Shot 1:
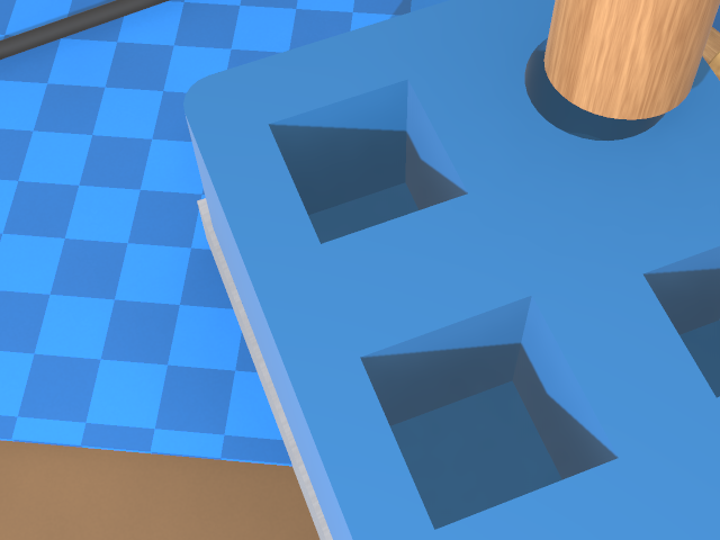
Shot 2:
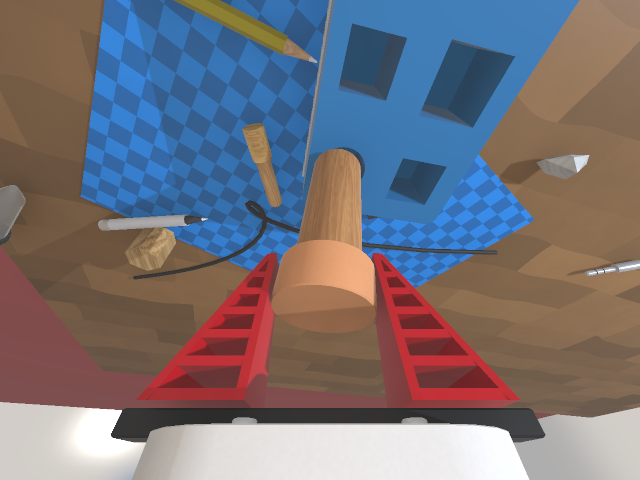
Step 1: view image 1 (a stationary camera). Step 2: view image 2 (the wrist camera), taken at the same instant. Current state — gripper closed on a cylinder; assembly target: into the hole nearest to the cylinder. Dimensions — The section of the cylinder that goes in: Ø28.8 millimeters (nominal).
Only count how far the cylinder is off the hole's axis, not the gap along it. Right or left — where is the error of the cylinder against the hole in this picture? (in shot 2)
Left
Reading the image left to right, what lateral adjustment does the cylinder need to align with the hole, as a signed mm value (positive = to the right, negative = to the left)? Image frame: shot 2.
+3 mm
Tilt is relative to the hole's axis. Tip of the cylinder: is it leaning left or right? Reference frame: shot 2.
Right.
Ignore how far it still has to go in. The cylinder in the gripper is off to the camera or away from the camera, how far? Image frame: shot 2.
To the camera, 2 mm.
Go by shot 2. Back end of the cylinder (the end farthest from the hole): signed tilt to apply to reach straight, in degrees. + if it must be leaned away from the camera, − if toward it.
-4.2°
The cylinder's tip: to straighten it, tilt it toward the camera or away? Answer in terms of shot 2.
Away, by 4.2°.
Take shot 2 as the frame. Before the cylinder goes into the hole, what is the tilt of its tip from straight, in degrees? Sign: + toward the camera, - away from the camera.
+4.2°
